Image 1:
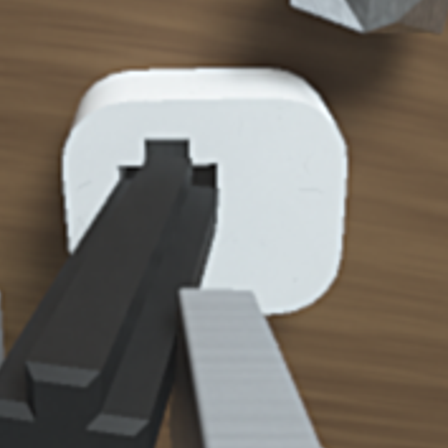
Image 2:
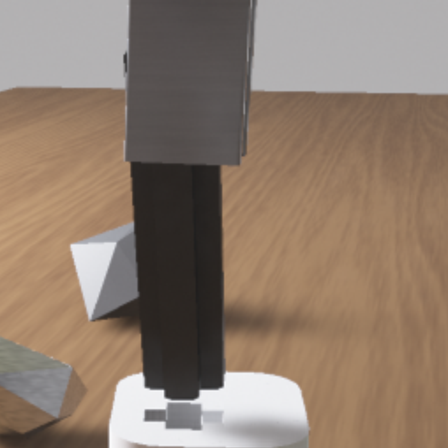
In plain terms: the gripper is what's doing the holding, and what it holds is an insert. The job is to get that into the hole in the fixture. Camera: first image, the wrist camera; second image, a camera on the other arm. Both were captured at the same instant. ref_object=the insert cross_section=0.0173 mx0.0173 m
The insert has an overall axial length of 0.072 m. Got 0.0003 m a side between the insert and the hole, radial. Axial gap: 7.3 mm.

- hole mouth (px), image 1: (168, 185)
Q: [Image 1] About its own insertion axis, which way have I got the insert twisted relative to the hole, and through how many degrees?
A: Clockwise, through 4.2 degrees.
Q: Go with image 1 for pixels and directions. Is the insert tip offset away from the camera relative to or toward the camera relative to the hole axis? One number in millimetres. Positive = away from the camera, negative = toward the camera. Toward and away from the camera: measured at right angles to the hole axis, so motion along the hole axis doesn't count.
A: 0.2
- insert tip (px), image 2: (185, 384)
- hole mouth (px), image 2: (183, 415)
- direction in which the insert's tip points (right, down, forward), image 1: [0.23, -0.51, 0.83]
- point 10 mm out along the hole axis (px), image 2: (184, 372)
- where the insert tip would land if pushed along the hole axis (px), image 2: (184, 415)
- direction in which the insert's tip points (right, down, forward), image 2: [0.07, 0.84, 0.54]
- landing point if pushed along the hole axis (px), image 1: (168, 186)
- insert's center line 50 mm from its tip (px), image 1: (107, 341)
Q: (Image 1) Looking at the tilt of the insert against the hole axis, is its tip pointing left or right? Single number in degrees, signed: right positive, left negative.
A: 8.8
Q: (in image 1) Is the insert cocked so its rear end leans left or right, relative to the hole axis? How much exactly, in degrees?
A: left, 8.8 degrees
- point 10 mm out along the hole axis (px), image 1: (168, 207)
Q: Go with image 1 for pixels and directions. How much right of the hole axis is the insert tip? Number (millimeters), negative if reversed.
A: 0.1
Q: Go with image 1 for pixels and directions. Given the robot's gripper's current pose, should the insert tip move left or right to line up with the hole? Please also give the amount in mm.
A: left, 0.1 mm
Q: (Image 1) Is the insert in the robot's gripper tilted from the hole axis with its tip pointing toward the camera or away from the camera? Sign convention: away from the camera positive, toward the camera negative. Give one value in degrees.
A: 3.1
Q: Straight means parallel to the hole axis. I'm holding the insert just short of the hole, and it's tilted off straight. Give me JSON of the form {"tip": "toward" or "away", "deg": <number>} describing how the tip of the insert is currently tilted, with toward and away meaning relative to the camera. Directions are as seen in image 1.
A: {"tip": "away", "deg": 3.1}
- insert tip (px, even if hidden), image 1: (169, 201)
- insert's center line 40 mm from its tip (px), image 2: (178, 207)
